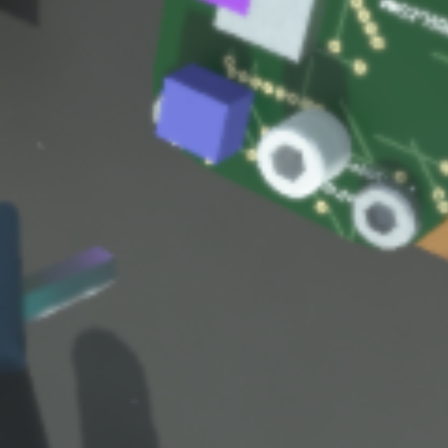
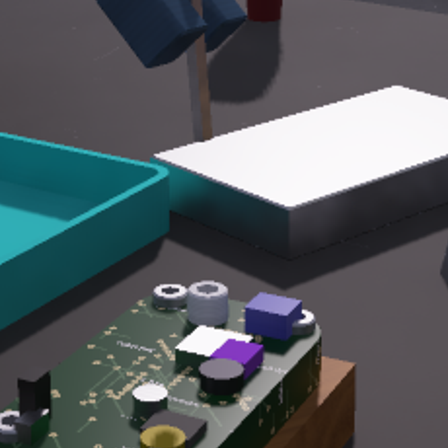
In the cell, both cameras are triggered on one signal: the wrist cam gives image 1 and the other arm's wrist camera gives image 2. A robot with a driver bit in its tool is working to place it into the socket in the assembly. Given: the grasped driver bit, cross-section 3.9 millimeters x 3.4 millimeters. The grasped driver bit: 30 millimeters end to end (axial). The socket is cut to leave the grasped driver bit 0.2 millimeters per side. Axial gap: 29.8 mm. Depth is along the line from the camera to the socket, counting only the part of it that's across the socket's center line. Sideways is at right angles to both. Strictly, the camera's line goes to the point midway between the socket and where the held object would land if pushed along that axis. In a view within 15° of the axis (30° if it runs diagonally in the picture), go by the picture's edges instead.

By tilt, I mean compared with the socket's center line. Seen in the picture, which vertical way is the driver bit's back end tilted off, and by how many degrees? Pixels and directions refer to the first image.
Up, 5.1°
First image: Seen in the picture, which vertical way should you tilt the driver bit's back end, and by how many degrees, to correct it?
Down, 5.1°
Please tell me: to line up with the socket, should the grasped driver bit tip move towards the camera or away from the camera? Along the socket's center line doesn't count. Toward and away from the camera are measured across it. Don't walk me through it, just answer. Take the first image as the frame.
Away
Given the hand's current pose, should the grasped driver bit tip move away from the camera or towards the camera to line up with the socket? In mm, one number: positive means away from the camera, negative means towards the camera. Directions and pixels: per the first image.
1
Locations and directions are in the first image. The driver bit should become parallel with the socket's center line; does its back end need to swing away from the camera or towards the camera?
Away
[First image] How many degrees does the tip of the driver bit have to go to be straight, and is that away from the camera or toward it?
6.6°, toward the camera
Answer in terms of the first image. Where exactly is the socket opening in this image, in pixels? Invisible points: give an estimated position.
(287, 162)
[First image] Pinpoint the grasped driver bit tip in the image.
(102, 266)
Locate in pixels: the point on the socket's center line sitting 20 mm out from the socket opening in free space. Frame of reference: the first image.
(168, 236)
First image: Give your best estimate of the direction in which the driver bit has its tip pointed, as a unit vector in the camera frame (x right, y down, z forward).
[0.70, -0.29, 0.65]
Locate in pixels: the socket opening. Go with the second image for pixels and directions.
(207, 288)
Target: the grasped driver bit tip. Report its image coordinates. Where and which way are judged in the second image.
(203, 138)
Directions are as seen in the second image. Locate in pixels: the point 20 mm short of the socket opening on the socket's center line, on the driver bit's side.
(206, 187)
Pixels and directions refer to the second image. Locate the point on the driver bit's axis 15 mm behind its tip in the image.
(196, 61)
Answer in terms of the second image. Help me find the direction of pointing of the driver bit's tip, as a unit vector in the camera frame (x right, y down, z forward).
[0.10, 0.93, 0.36]
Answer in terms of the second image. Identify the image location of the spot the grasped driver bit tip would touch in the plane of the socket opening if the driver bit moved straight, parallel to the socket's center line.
(205, 291)
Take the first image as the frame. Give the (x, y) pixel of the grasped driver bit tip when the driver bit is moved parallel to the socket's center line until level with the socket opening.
(289, 152)
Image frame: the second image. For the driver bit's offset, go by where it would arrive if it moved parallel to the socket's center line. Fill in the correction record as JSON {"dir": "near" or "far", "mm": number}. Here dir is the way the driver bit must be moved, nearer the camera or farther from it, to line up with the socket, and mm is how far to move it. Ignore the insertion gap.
{"dir": "far", "mm": 1}
